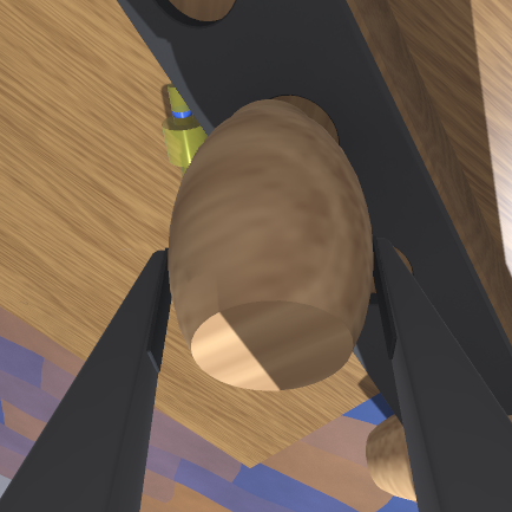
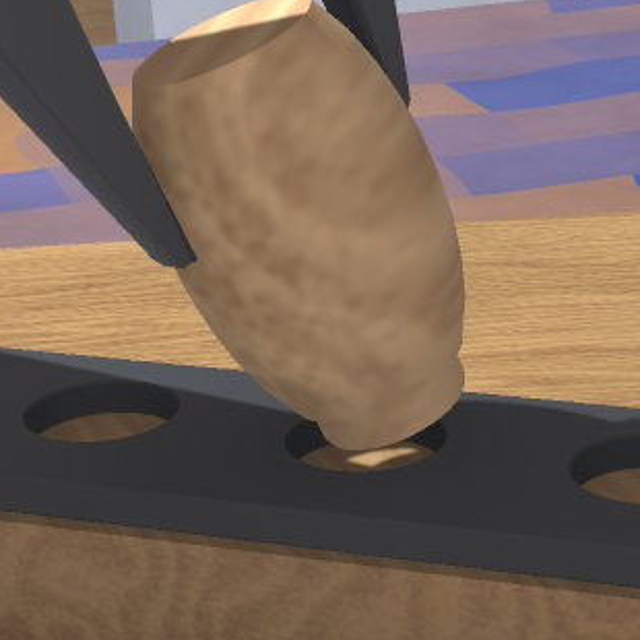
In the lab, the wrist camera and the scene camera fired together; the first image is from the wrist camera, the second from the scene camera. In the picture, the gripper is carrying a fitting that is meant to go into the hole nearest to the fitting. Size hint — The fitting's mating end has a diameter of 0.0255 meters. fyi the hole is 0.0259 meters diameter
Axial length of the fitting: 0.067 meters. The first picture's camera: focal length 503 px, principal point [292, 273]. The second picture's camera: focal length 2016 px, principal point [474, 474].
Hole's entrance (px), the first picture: [292, 142]
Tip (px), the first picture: [270, 140]
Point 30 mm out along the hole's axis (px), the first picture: [256, 196]
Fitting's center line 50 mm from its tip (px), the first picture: [271, 280]
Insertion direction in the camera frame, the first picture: [0.29, -0.60, 0.74]
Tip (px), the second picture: [396, 407]
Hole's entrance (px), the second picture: [366, 437]
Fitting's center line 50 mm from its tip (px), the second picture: [268, 139]
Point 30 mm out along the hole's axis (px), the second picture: [356, 264]
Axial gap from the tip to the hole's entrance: 0.0044 m
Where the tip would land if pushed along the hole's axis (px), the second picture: [397, 431]
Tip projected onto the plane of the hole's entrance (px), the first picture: [275, 134]
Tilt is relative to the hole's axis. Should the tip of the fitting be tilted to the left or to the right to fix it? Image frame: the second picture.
The tip should be tilted to the left.
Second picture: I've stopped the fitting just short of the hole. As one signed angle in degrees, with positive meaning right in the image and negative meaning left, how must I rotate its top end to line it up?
20°
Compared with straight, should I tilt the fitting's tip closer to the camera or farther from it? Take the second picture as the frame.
Closer to the camera.
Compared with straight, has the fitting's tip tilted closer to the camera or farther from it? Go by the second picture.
Farther from the camera.
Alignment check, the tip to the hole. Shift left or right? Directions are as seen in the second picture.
Left
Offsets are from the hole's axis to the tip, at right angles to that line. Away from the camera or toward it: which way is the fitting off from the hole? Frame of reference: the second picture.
away
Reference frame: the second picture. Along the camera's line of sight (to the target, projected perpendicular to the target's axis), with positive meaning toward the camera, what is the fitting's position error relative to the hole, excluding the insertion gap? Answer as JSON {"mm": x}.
{"mm": -1.5}
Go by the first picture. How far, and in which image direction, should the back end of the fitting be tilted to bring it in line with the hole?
18° to the left
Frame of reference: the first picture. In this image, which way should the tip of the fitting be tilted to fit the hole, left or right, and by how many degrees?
Right, 18 degrees
